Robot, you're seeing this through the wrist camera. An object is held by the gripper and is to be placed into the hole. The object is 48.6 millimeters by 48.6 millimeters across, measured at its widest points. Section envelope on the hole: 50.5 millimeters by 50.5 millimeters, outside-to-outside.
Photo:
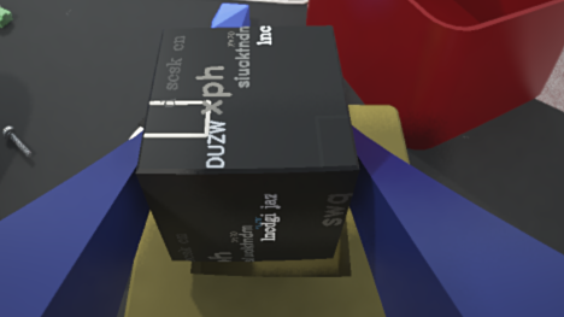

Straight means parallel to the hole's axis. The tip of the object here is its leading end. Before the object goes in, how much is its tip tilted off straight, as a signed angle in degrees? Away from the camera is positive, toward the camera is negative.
+2°

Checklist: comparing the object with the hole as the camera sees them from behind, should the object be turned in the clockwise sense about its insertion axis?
Yes

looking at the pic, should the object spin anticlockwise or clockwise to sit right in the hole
clockwise

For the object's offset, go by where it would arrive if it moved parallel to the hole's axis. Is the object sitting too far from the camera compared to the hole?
Yes

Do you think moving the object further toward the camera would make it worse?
No

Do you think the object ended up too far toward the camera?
No

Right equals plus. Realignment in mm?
7 mm

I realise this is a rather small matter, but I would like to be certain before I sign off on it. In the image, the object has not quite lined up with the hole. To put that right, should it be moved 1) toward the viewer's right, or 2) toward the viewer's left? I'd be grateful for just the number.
1

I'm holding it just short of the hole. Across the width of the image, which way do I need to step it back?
To the right.
